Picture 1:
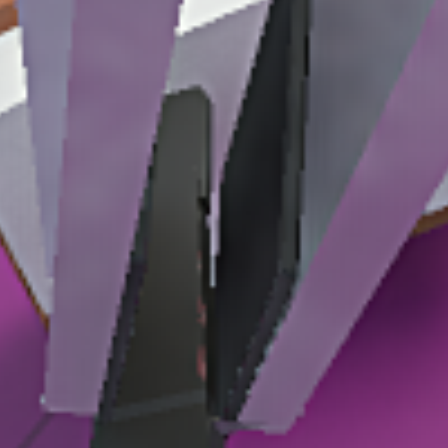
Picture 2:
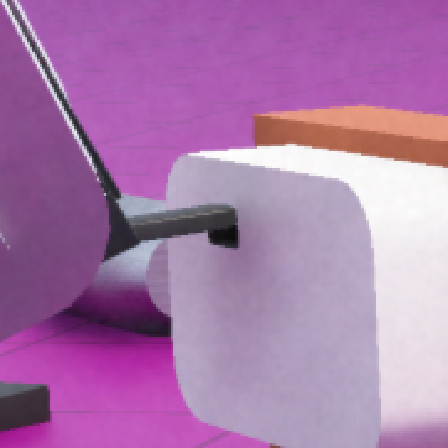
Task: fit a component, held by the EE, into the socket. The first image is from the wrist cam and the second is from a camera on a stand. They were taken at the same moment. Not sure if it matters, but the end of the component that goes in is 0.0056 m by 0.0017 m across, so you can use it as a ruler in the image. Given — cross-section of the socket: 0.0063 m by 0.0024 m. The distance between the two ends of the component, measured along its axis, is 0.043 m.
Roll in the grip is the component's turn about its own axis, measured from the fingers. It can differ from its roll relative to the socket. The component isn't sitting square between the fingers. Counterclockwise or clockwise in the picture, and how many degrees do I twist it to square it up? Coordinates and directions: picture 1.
Clockwise, 27°
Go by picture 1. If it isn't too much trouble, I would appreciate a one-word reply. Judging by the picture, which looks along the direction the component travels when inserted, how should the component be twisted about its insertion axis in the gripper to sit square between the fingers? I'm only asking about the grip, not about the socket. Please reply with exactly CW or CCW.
CW
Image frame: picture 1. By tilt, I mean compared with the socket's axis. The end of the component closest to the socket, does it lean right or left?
It leans right.
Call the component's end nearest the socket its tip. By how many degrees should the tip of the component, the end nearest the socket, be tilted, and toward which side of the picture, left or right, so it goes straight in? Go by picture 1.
14° to the left
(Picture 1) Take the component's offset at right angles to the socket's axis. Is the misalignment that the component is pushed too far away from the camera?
No
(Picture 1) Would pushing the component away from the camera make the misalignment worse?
No
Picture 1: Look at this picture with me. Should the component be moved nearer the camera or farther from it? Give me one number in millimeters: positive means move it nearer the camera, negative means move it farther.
-2 mm
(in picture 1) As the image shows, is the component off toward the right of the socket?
Yes
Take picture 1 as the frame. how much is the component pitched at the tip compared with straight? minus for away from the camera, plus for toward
+6°
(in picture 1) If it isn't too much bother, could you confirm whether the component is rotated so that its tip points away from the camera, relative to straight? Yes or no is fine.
No
